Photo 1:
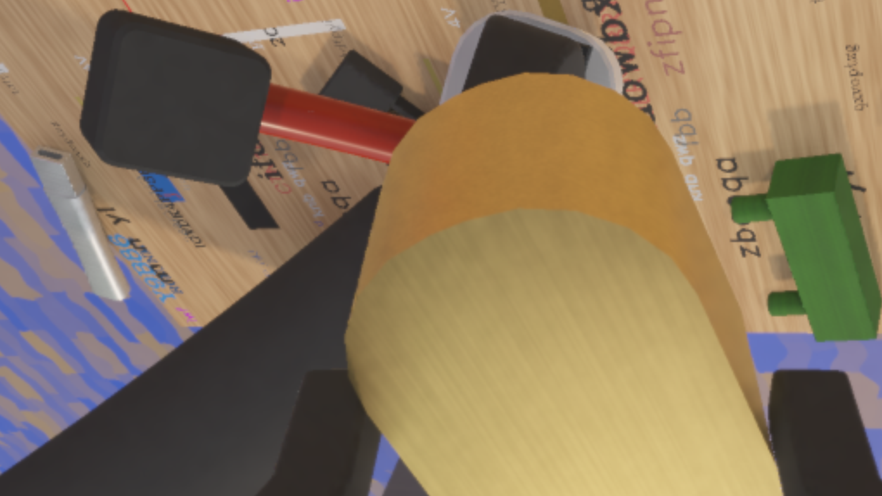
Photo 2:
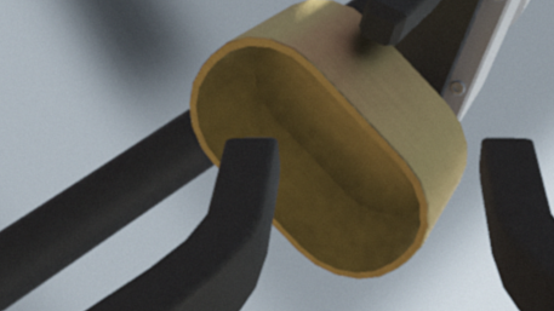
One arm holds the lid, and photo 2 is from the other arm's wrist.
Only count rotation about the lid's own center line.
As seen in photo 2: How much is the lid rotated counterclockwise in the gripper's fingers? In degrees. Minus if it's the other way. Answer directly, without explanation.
-24
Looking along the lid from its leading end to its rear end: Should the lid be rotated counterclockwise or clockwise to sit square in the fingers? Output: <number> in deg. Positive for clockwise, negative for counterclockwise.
-24
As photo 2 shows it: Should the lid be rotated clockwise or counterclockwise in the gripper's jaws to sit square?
Counterclockwise
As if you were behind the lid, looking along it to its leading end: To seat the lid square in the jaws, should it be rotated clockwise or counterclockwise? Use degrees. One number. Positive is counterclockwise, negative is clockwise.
-24
